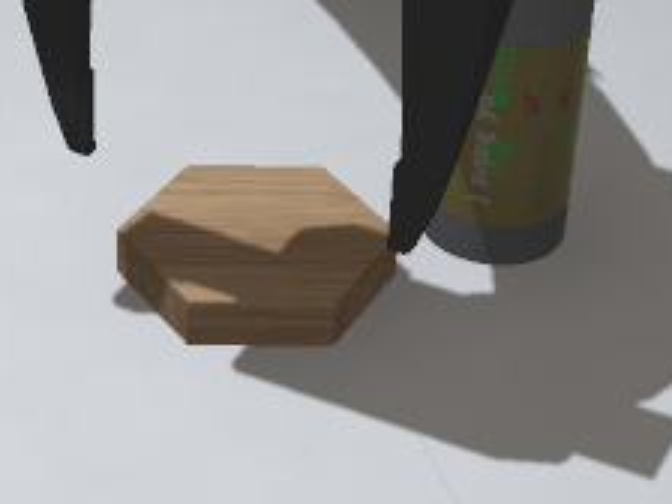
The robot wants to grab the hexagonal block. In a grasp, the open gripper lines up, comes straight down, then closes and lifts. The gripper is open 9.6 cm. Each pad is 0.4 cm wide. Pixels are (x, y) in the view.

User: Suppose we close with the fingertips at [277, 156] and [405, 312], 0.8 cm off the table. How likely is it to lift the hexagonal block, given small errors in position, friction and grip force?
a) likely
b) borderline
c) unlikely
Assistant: b
